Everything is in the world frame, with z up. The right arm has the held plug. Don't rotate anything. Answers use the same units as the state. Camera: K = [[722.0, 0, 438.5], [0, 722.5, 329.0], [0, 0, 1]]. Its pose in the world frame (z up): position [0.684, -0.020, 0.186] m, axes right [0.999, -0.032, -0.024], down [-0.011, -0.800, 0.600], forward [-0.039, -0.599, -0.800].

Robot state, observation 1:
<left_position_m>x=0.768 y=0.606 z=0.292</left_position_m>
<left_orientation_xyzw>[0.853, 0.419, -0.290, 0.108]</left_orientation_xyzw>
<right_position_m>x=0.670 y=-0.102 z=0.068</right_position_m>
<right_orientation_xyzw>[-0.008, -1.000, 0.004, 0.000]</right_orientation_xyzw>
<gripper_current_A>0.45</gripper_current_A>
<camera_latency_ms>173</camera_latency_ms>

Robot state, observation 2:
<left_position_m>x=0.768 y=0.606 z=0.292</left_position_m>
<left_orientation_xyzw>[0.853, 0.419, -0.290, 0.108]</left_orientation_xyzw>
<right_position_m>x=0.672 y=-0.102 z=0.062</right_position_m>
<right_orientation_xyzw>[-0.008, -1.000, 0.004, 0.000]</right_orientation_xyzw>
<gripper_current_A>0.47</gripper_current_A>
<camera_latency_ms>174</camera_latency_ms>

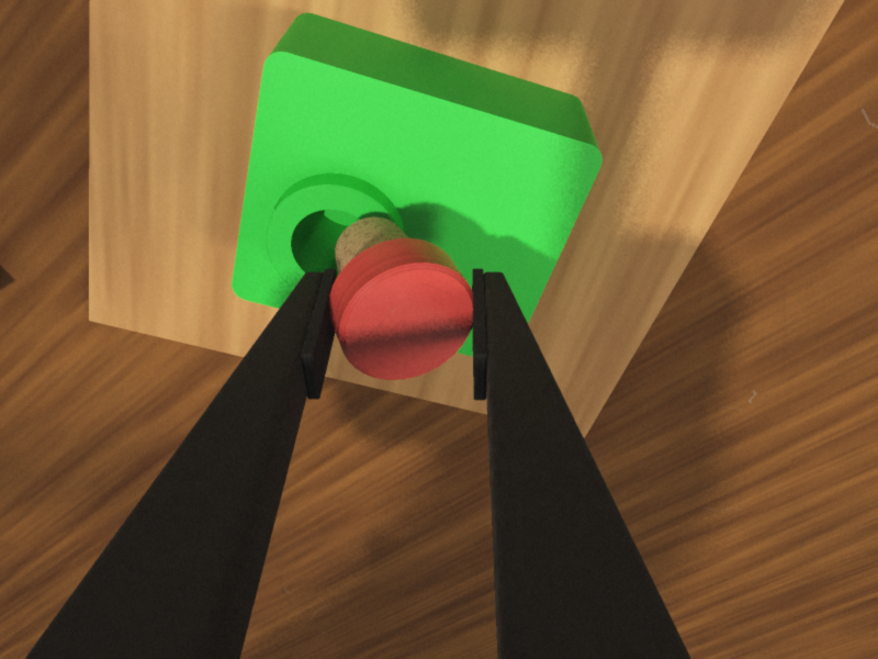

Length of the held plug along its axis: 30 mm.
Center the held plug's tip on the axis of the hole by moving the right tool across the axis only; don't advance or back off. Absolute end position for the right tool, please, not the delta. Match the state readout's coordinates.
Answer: x=0.663 y=-0.105 z=0.062

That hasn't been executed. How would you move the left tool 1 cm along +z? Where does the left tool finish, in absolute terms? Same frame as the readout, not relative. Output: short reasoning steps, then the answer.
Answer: Now at x=0.768 y=0.606 z=0.292
Move by x=0.000 y=0.000 z=0.010
x: 0.768 + 0.000 = 0.768
y: 0.606 + 0.000 = 0.606
z: 0.292 + 0.010 = 0.302
So: x=0.768 y=0.606 z=0.302
